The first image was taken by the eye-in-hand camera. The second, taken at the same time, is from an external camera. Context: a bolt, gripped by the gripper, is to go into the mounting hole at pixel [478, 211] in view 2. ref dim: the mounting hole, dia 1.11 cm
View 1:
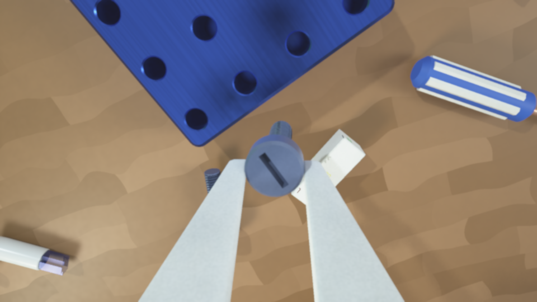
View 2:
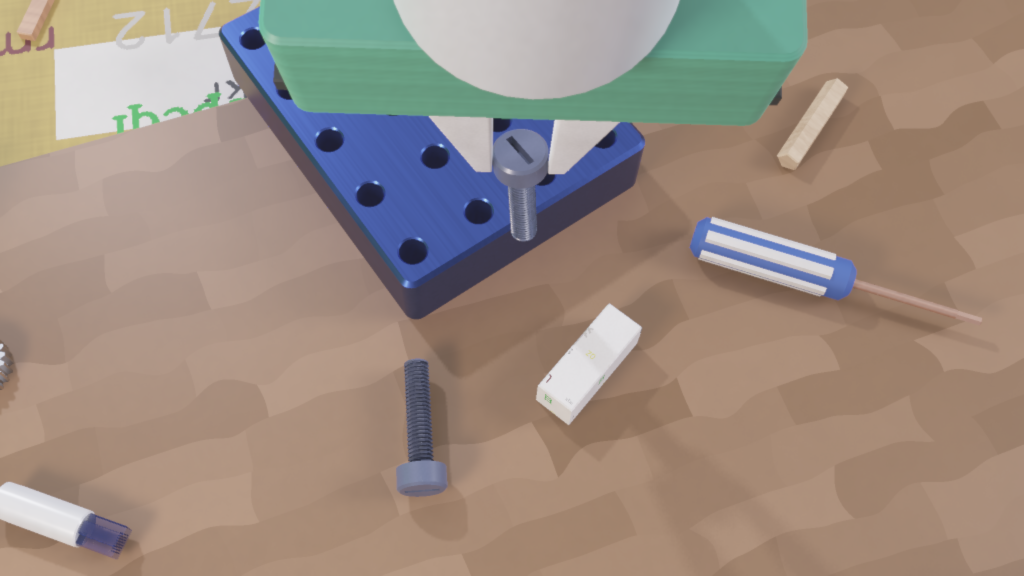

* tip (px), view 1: (281, 131)
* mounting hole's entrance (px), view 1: (245, 83)
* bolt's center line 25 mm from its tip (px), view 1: (278, 146)
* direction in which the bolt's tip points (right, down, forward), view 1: [0.07, -0.30, 0.95]
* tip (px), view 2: (523, 230)
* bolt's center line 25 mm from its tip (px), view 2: (522, 193)
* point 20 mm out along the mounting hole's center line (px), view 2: (478, 185)
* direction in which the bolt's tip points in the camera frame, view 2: [0.03, 0.47, 0.88]
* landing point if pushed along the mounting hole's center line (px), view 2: (522, 253)
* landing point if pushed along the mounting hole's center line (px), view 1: (281, 120)
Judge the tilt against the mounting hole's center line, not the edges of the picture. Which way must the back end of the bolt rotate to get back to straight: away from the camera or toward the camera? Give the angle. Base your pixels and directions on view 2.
Toward the camera, 3.0°
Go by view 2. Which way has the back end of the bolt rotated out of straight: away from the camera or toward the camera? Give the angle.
Away from the camera, 3.0°
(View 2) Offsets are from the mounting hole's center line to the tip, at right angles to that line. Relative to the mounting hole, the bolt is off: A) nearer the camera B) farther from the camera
A
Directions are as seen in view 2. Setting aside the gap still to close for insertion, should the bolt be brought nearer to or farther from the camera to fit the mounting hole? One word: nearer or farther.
farther
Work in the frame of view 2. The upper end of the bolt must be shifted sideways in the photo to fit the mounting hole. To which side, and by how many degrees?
Right, 3.3°
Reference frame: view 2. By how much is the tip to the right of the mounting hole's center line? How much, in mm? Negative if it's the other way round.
18
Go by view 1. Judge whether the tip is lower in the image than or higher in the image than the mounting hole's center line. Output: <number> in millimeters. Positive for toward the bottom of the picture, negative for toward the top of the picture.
18
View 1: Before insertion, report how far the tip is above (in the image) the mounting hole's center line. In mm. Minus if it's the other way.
-18
